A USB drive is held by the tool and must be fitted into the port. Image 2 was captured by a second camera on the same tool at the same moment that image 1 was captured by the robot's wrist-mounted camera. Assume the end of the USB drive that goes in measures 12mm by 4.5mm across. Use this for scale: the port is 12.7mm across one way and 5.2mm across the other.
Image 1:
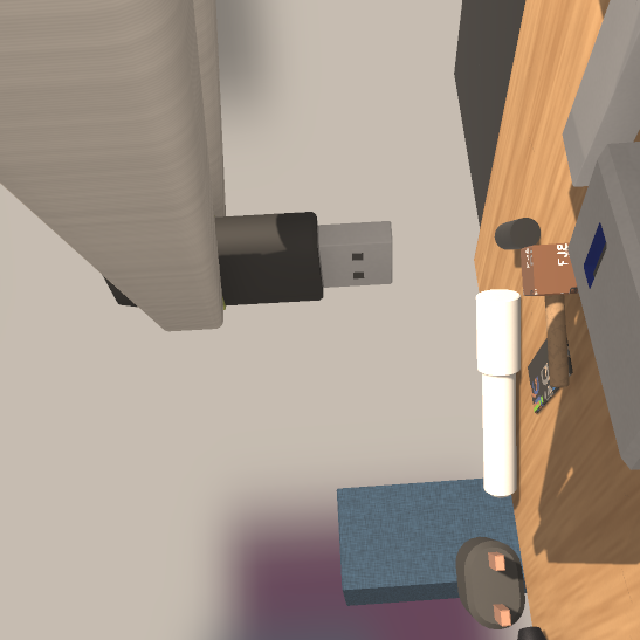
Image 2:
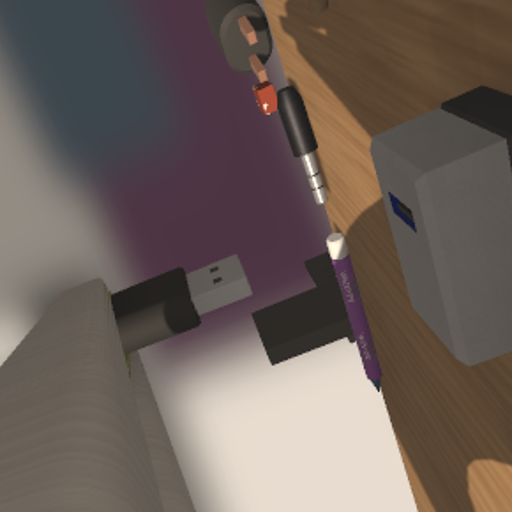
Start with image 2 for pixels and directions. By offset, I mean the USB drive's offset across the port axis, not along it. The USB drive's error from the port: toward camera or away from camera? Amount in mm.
Toward camera, 3 mm.

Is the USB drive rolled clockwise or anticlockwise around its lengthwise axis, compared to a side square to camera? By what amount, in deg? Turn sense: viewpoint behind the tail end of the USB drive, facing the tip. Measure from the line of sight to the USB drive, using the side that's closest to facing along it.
Clockwise, 27.0 deg

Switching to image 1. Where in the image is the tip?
[391, 253]

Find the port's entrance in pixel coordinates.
[594, 256]

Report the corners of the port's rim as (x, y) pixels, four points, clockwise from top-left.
[600, 220], [607, 246], [589, 290], [583, 266]

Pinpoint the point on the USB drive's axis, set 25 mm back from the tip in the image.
[242, 261]

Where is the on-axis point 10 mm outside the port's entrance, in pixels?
[535, 260]

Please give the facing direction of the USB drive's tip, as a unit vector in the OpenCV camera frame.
[1.00, -0.06, -0.01]

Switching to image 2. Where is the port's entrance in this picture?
[402, 211]

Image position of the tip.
[244, 273]

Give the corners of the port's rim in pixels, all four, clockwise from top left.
[387, 190], [411, 210], [417, 233], [393, 212]

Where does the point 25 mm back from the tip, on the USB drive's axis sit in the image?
[135, 316]

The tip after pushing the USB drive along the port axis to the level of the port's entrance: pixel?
[404, 207]

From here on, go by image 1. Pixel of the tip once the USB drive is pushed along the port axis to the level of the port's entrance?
[595, 238]
